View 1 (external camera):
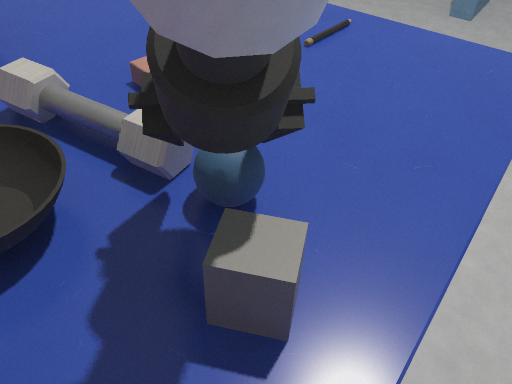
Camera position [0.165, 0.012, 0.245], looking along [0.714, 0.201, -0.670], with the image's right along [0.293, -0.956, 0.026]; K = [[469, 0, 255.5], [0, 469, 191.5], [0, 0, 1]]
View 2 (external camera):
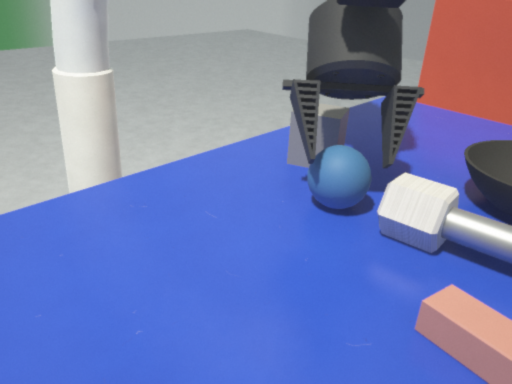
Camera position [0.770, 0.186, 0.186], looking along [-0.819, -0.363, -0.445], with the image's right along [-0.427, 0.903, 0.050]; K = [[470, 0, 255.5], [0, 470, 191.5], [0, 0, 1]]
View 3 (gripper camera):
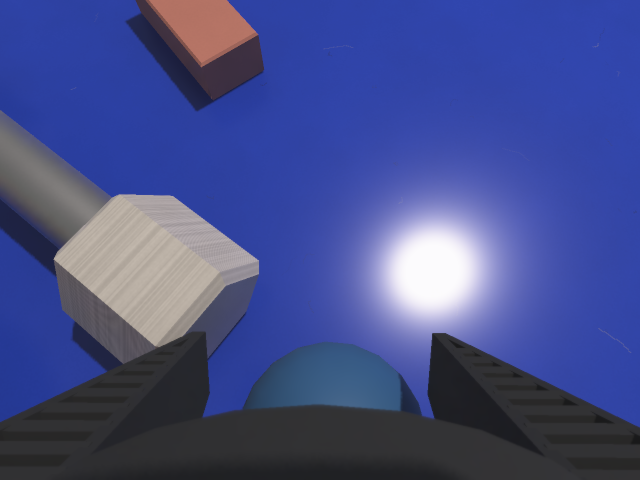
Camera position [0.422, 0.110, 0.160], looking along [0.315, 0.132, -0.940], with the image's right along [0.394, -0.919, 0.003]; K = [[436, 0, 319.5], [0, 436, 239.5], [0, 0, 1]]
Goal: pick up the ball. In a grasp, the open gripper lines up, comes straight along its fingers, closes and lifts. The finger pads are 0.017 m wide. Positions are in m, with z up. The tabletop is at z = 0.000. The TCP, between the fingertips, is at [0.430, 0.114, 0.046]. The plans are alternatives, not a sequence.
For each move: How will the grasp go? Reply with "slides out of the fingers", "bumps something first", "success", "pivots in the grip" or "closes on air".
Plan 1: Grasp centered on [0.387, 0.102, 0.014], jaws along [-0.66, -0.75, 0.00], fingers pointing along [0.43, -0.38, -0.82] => bumps something first
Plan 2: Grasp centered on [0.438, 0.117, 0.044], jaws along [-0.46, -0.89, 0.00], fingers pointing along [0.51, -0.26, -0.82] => bumps something first
